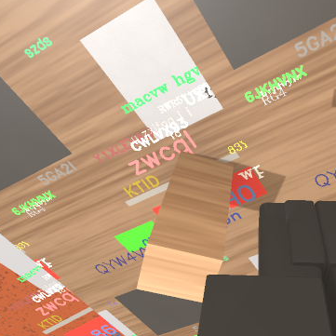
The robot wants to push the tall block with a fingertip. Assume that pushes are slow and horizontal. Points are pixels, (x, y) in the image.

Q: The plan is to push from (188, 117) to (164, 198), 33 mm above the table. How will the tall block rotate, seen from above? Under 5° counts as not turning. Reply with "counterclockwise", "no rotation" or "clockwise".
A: counterclockwise
